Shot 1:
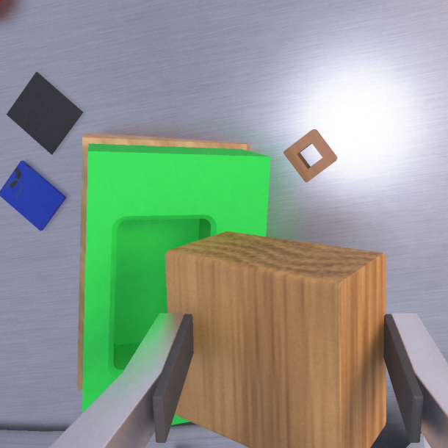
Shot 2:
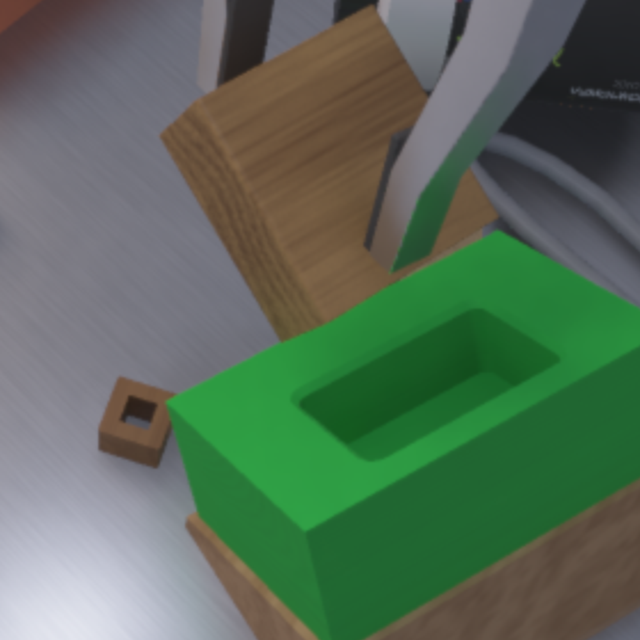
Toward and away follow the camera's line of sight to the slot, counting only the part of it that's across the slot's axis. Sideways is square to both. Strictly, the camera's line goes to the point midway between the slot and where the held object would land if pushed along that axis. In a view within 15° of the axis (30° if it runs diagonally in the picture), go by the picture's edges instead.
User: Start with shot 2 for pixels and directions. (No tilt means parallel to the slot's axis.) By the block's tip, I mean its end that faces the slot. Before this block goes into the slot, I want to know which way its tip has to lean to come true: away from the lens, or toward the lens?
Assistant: Away from the lens
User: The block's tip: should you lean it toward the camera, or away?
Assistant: away
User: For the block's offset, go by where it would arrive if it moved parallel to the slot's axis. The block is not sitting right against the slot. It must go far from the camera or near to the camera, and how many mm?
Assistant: Near to the camera, by 8.4 mm.
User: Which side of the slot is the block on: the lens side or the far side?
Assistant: the far side
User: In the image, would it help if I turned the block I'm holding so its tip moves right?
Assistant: No
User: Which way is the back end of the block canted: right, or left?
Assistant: It's canted left.
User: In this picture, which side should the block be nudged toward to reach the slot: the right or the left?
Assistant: It should be nudged toward the right.
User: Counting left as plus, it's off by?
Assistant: 5.1 mm
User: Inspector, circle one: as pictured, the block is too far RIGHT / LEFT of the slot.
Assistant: Left
